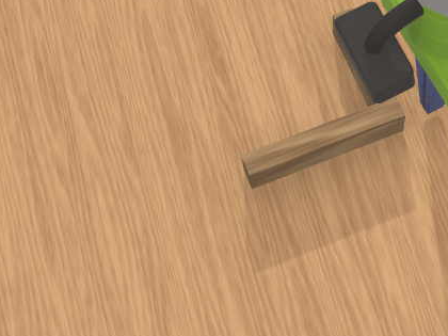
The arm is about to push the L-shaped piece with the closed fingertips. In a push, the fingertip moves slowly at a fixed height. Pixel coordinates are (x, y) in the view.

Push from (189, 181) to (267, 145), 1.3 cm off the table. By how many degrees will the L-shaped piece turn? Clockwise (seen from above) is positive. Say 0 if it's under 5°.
0
